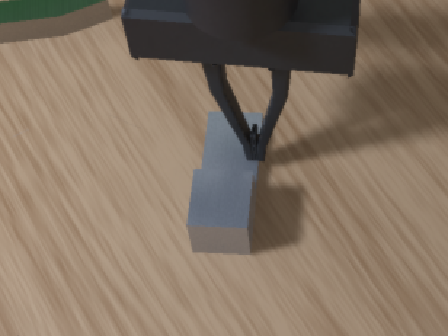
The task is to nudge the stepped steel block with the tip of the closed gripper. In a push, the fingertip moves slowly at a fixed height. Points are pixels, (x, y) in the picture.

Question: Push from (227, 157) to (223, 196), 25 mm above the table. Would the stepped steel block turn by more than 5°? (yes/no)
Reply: no
